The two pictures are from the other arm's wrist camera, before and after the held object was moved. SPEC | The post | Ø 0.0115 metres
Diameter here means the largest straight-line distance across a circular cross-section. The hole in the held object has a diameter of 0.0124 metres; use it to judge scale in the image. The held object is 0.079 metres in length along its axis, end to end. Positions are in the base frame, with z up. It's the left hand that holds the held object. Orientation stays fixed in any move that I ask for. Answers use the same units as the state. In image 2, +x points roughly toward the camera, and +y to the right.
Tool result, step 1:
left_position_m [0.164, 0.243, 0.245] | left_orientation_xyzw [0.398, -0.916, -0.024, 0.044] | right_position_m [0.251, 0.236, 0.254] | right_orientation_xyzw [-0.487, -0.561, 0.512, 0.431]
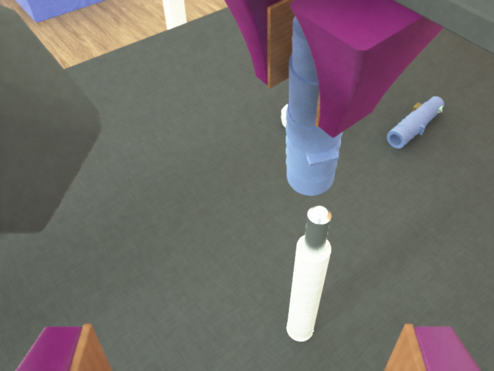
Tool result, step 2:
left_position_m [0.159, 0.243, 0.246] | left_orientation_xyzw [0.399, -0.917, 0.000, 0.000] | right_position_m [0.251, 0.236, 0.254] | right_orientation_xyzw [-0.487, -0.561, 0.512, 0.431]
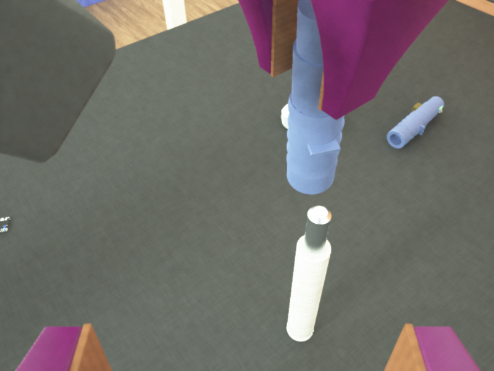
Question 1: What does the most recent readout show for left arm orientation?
[0.399, -0.917, 0.000, 0.000]
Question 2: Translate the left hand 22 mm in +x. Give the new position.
[0.181, 0.243, 0.246]
